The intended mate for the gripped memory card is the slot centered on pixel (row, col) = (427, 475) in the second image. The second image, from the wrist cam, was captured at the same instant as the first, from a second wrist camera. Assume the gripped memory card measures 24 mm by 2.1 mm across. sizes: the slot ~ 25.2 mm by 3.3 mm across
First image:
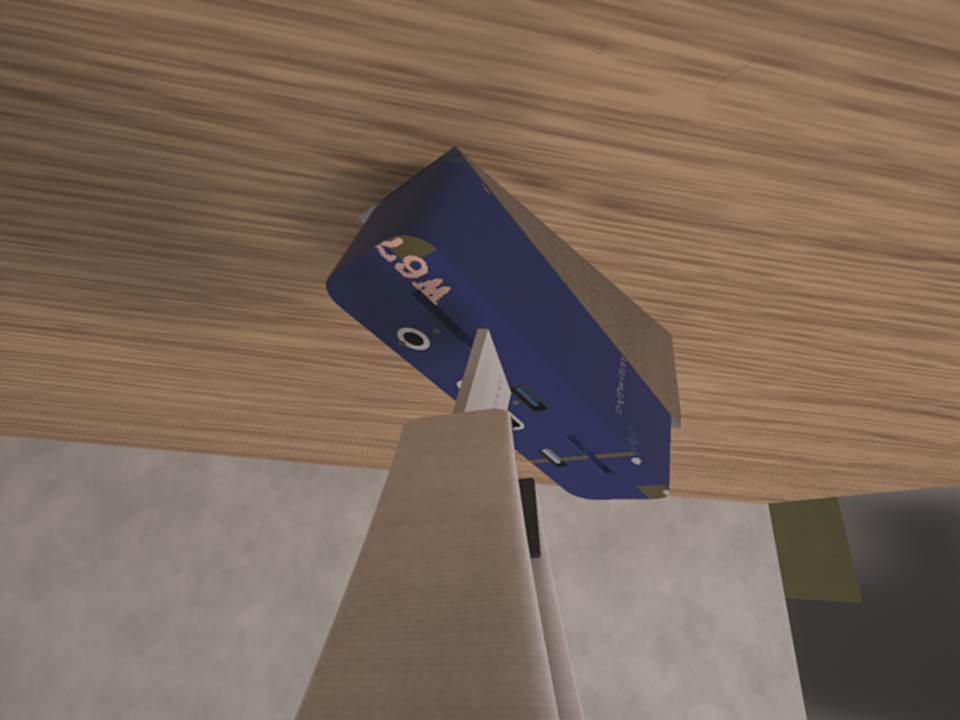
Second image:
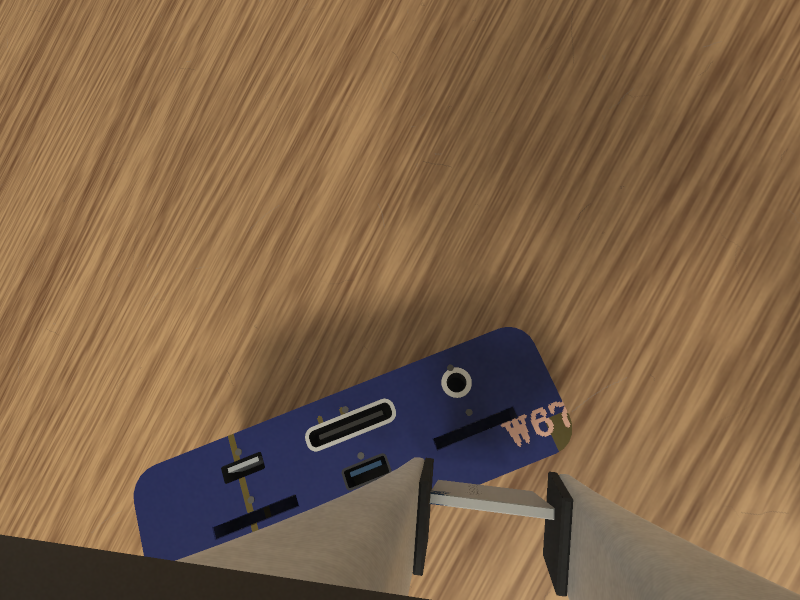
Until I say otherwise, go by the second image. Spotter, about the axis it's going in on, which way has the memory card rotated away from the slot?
Clockwise
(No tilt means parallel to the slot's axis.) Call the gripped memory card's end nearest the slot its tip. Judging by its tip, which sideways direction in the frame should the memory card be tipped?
Left
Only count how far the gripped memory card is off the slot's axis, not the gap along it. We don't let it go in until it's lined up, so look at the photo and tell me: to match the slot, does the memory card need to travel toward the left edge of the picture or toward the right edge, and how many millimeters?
Toward the left edge, 0.7 mm
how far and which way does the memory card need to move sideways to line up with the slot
0.7 mm left
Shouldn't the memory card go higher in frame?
Yes
